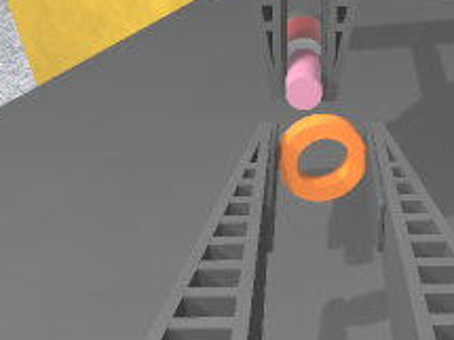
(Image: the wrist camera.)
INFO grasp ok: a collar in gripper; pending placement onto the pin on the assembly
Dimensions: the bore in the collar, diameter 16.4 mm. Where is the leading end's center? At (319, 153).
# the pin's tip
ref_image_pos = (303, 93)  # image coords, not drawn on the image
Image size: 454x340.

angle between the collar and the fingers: 11°
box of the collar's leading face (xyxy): [276, 113, 360, 190]
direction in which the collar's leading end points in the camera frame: [-0.21, -0.43, 0.88]
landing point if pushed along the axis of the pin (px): (318, 124)
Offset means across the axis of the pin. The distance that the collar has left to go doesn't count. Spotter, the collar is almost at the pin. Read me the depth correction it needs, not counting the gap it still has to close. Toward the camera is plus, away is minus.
+11 mm
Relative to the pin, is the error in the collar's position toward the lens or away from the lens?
Away from the lens
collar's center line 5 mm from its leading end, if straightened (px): (319, 161)
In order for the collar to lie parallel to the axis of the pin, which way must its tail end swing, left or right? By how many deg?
11° left
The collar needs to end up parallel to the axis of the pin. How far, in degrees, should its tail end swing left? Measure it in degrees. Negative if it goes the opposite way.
11
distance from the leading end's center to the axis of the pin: 12 mm
